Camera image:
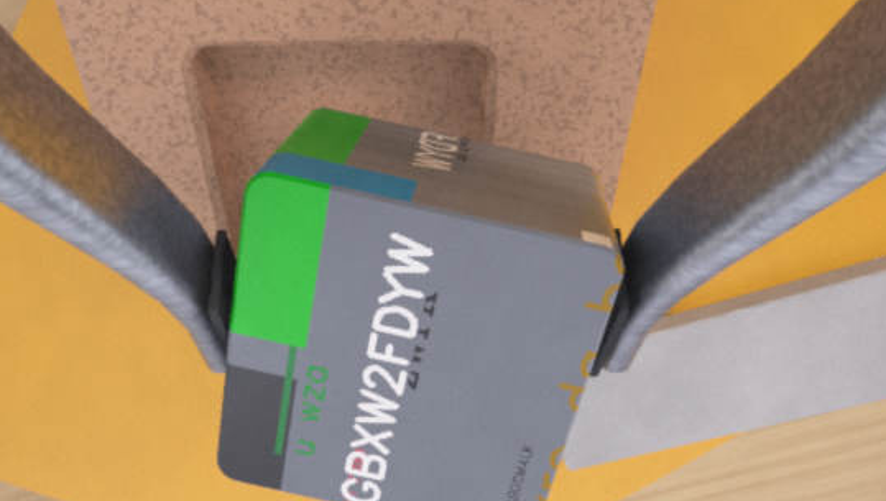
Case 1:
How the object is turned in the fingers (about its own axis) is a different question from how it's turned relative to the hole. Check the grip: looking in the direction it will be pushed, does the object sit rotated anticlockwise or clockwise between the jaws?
It sits rotated clockwise between the jaws.
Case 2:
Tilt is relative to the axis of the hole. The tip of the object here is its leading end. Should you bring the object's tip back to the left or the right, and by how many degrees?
The left, 7°
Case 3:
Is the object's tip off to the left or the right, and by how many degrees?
The right, 7°
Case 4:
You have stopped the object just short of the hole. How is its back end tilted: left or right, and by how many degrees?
Left, 7°
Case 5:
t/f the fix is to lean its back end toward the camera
false
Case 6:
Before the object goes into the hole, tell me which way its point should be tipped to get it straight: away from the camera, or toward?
Toward
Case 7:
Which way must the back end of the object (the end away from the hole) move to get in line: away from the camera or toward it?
Away from the camera
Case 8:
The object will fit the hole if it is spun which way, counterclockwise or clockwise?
counterclockwise
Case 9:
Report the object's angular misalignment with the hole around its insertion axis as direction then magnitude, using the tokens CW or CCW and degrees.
CW 10
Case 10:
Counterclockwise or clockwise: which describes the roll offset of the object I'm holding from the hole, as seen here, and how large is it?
Clockwise, 10°.
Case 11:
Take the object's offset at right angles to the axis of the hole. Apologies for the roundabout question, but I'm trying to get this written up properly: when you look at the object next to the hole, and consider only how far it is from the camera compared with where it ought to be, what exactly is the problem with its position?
It's too far from the camera
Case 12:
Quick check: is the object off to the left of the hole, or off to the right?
It's off to the right.
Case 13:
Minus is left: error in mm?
17 mm
